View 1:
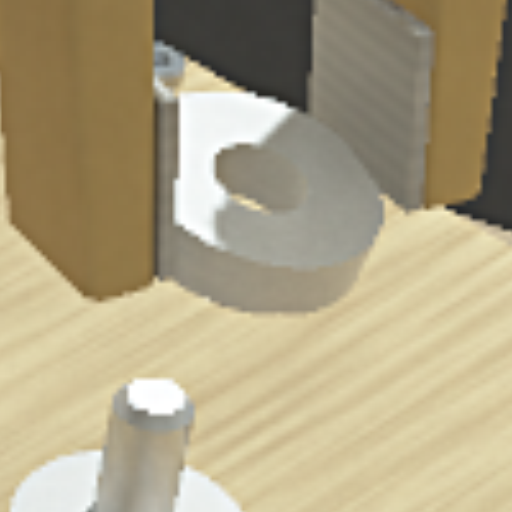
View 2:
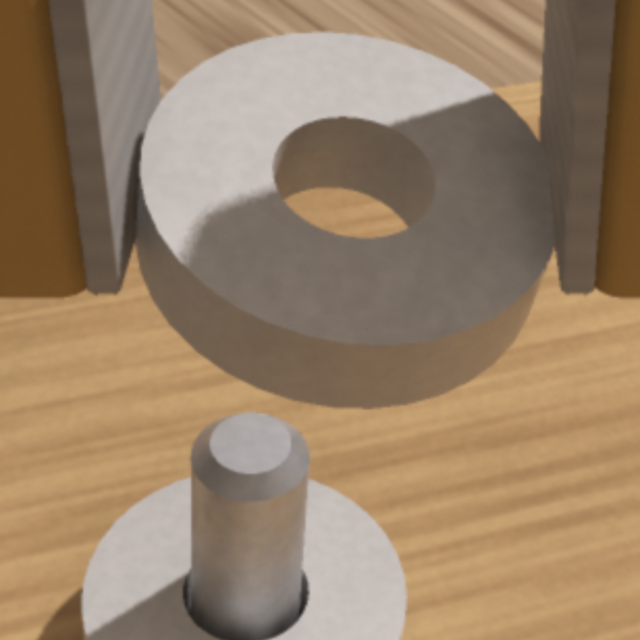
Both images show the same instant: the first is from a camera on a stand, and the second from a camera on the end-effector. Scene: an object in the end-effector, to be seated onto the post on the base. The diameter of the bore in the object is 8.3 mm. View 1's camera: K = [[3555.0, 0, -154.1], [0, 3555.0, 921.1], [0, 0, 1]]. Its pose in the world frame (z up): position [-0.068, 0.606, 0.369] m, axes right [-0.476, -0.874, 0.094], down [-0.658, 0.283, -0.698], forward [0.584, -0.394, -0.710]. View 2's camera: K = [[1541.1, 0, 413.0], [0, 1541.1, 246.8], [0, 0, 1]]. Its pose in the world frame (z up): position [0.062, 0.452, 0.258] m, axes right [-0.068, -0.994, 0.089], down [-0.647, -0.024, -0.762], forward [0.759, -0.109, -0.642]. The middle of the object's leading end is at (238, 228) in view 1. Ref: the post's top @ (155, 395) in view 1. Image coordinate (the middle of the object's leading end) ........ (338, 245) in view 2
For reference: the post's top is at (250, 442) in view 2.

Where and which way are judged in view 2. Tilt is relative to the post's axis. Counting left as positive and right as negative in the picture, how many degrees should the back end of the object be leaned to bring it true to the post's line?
5°
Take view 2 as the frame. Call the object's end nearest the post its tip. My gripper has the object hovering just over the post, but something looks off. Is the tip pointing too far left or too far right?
Too far left.
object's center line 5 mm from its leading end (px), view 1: (258, 181)
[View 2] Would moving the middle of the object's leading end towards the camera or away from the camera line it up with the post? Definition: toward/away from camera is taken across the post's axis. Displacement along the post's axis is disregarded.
away
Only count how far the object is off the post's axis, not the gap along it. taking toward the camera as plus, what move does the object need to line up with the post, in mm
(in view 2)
-1 mm
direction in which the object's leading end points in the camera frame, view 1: [-0.24, 0.61, 0.76]
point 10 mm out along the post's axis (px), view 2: (254, 320)
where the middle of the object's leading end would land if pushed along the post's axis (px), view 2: (322, 458)
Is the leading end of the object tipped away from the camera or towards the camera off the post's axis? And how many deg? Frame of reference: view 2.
away, 9°
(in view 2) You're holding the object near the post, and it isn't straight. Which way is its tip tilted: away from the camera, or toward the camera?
away
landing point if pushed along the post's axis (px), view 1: (204, 391)
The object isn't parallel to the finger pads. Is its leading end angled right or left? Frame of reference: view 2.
left
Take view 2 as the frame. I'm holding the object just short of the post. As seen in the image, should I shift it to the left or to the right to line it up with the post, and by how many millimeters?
To the left, 4 mm
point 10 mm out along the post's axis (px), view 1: (174, 298)
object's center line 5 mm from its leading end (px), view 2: (353, 180)
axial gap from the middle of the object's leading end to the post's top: 17 mm
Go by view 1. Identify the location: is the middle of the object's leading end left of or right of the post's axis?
right
